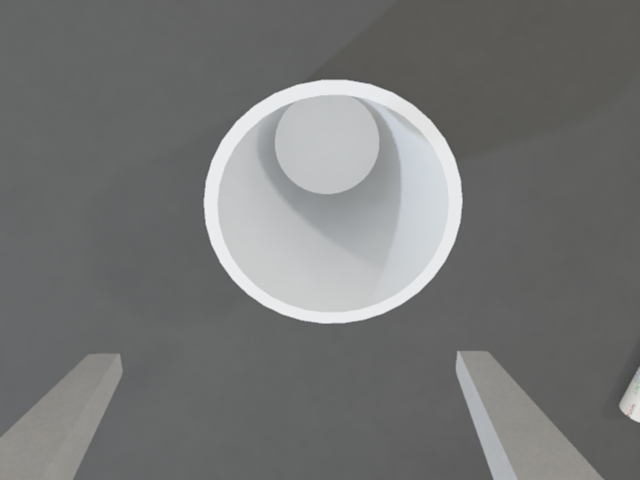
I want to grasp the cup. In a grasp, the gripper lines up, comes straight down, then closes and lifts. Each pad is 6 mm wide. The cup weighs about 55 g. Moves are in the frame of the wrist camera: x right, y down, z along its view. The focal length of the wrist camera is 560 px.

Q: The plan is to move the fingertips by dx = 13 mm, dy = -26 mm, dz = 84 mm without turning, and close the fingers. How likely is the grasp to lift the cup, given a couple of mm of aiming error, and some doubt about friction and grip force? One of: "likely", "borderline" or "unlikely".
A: borderline
